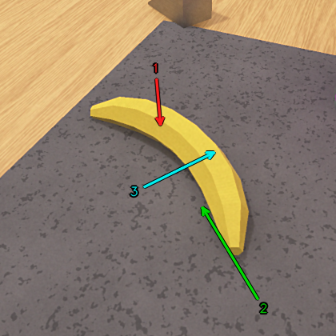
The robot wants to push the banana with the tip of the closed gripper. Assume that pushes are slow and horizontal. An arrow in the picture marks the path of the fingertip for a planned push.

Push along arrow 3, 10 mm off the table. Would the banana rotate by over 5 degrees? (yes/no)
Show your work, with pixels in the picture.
The push goes from (144, 186) to (213, 152).
In the picture, it goes mostly right.
The center of mass is at (179, 147).
The push's line passes below the center of mass.
Pushing right, below the center of mass, turns it counterclockwise.
Answer: yes
